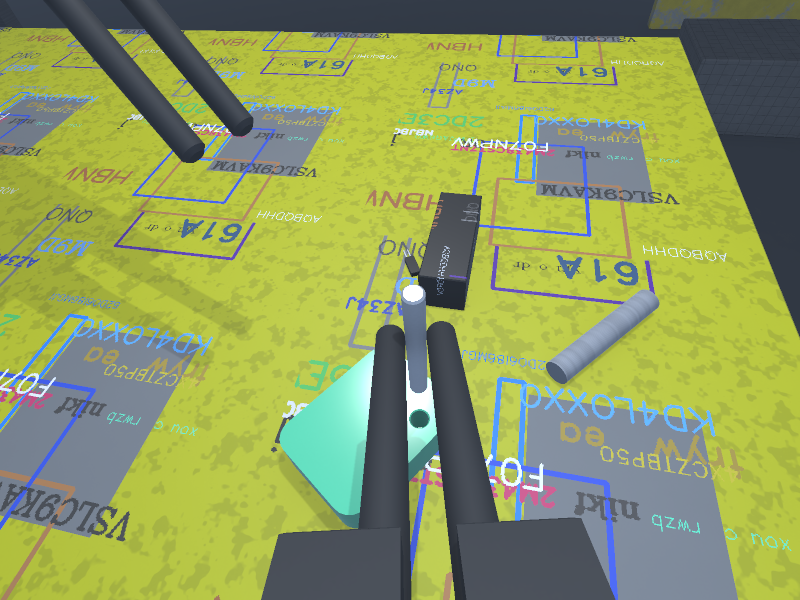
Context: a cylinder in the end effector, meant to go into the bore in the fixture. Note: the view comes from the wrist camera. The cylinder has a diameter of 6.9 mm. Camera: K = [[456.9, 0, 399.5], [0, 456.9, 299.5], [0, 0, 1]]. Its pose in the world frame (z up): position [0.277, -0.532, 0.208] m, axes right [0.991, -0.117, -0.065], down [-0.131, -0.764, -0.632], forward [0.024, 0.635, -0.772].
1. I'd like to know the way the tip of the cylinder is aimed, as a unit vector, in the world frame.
[0.00, 0.09, -1.00]

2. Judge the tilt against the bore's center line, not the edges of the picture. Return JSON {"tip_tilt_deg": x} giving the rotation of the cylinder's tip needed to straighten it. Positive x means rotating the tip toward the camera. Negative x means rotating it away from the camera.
{"tip_tilt_deg": 5}

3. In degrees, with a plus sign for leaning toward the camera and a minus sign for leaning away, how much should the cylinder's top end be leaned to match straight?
-5°
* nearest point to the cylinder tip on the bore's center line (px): (417, 386)
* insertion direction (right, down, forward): [0.06, 0.63, 0.77]

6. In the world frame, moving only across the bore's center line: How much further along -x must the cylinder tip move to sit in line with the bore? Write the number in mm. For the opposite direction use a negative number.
0.7
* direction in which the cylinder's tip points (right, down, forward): [0.06, 0.56, 0.82]
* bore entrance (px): (419, 418)
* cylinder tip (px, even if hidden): (418, 385)
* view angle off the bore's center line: 25°
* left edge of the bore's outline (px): (410, 419)
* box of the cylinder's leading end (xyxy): [411, 379, 425, 392]
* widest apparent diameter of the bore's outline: 18 px
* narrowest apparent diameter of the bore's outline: 17 px
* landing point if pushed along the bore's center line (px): (420, 418)

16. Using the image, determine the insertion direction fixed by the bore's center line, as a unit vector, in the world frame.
[0.00, 0.00, -1.00]

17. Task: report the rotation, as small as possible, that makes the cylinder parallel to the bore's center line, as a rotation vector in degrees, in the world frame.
[-5, 0, 0]
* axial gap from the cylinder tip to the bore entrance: 28.9 mm
